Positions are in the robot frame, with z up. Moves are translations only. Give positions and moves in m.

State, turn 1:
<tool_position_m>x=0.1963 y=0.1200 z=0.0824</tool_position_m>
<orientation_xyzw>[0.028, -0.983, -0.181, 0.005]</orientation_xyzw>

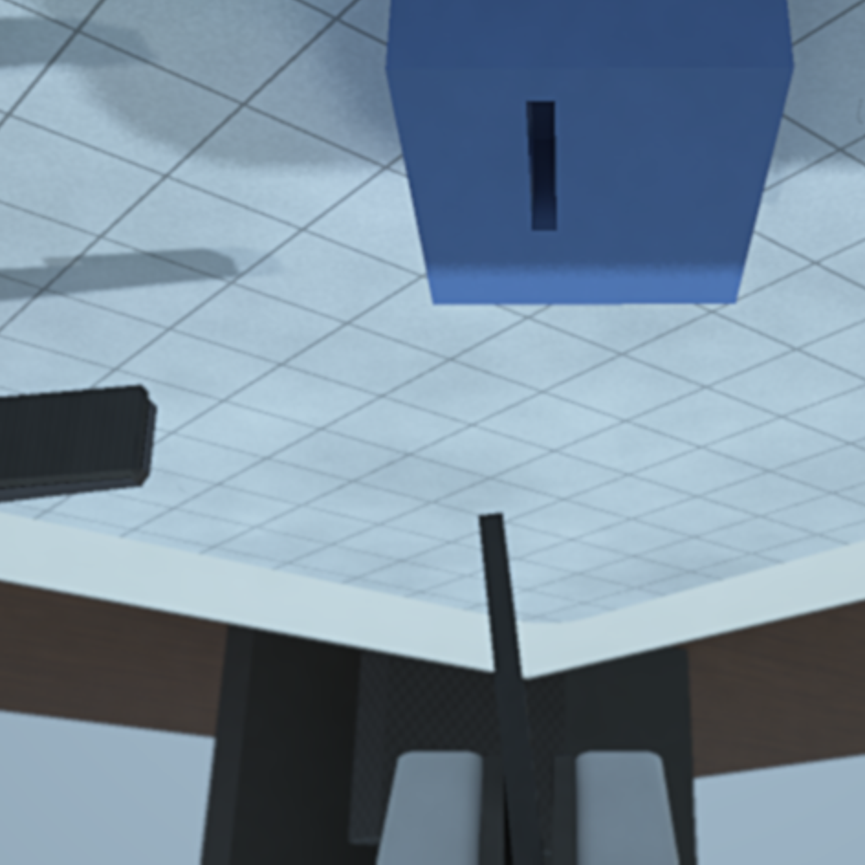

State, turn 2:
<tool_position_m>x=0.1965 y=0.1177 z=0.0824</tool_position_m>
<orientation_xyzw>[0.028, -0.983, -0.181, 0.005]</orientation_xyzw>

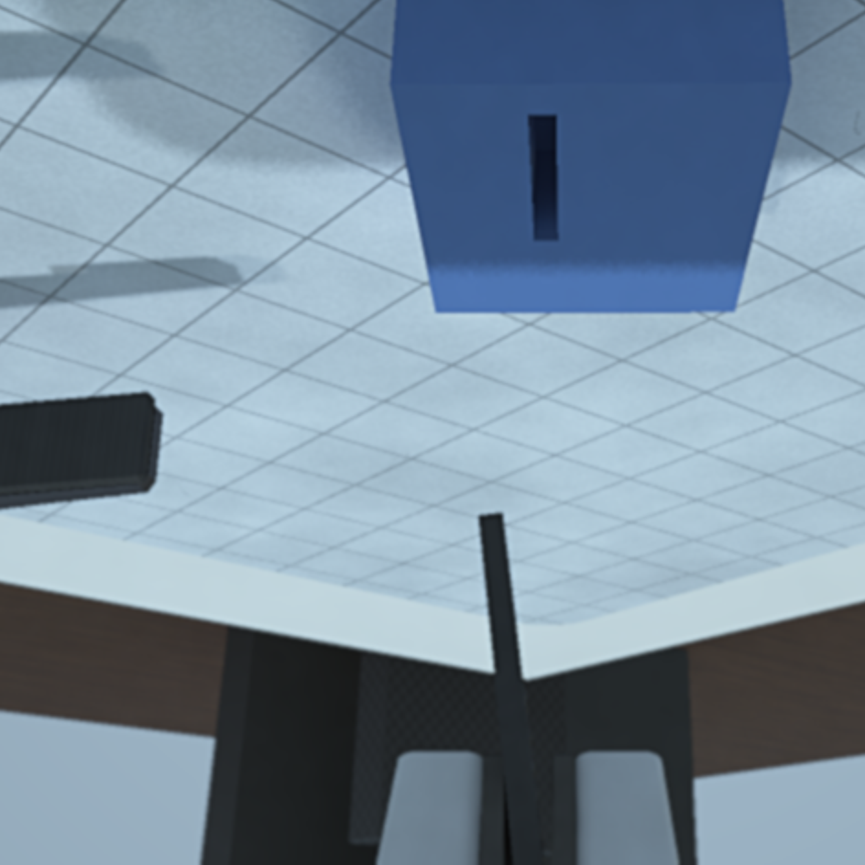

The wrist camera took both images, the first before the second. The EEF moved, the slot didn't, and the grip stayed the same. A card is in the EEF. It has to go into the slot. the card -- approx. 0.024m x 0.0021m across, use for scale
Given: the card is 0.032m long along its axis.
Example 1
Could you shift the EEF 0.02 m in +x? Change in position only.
x=0.0200 y=0.0000 z=0.0000
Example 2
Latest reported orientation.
[0.028, -0.983, -0.181, 0.005]
